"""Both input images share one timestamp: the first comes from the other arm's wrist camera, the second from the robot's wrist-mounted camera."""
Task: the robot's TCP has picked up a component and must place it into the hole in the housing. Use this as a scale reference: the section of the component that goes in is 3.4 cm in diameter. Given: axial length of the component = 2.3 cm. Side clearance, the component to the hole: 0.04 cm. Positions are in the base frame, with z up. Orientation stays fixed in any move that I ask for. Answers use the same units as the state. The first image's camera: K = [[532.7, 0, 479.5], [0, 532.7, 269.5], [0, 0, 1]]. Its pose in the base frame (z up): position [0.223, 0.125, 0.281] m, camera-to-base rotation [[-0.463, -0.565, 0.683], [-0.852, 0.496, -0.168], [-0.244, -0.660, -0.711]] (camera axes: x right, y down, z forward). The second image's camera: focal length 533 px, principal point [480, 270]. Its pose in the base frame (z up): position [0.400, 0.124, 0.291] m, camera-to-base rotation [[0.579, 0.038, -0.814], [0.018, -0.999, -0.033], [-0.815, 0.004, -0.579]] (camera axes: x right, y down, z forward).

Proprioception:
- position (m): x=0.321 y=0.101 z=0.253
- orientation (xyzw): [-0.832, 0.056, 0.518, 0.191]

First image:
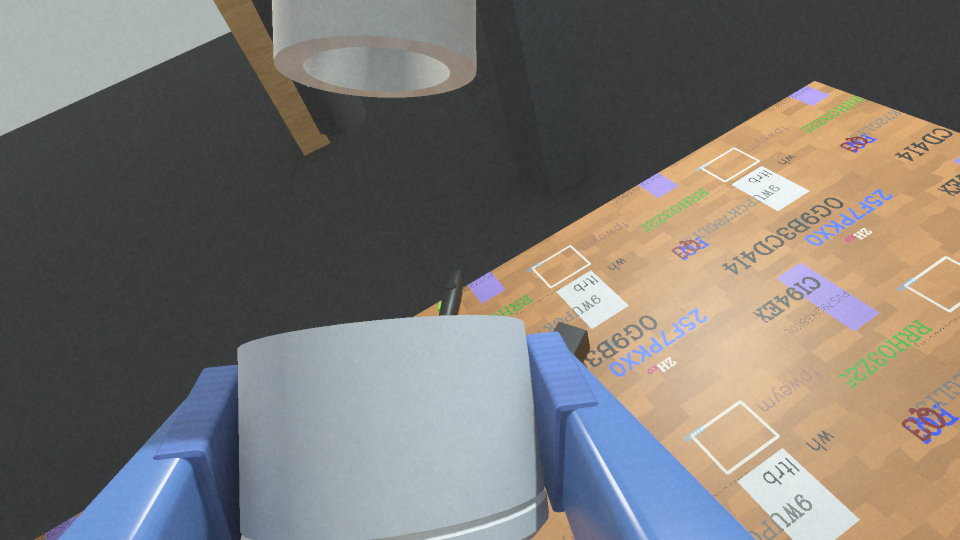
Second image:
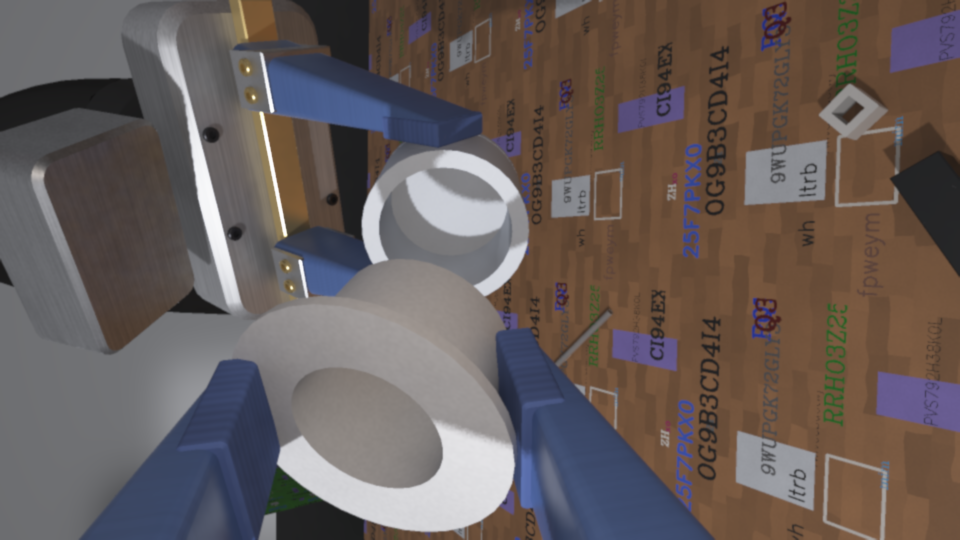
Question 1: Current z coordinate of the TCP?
0.253
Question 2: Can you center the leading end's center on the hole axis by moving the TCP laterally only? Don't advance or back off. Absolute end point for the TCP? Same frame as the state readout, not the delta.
x=0.323 y=0.103 z=0.252
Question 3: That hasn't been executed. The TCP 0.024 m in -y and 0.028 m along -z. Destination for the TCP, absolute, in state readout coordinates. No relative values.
x=0.321 y=0.077 z=0.225
